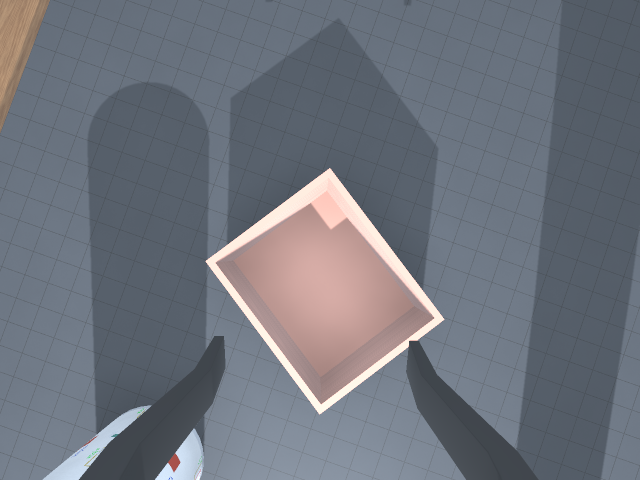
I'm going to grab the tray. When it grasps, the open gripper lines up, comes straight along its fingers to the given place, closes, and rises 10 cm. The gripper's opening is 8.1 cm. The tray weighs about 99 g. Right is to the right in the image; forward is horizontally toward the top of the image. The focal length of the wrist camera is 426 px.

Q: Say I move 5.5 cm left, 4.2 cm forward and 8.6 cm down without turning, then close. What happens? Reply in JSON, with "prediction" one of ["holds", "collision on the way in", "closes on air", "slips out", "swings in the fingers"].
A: {"prediction": "holds"}

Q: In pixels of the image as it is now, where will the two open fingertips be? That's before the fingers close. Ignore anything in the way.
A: (170, 255) and (295, 258)

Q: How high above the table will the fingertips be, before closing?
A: 2.4 cm
